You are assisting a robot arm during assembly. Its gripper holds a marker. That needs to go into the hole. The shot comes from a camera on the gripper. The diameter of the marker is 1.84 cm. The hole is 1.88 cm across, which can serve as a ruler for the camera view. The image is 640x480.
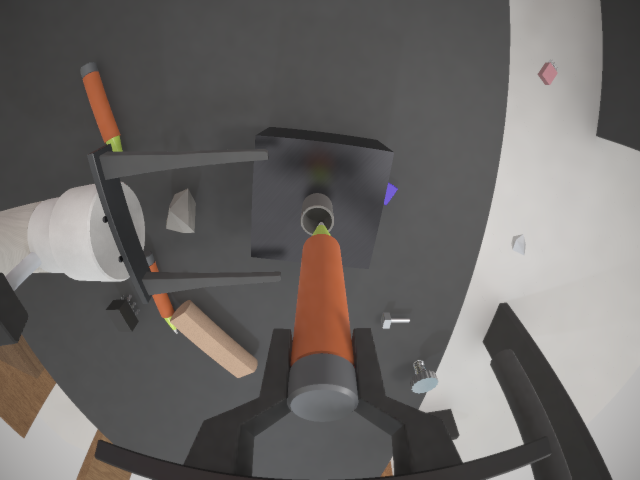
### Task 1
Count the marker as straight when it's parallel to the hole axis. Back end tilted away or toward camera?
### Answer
toward
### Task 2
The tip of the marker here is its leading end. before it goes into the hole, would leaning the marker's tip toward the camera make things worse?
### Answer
no
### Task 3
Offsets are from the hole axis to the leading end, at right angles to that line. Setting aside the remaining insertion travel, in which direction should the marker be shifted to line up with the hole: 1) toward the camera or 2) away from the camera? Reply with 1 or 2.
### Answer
2
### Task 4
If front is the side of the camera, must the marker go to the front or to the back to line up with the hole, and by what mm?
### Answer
To the back, 3.9 mm.
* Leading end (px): [321, 223]
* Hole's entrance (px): [317, 221]
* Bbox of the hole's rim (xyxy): [302, 207, 331, 234]
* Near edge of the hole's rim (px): [317, 207]
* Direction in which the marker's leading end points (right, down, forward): [0.00, -0.44, 0.90]
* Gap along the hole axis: 11.7 mm
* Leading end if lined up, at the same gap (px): [317, 229]
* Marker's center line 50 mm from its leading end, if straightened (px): [322, 269]
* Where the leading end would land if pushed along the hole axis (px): [321, 215]
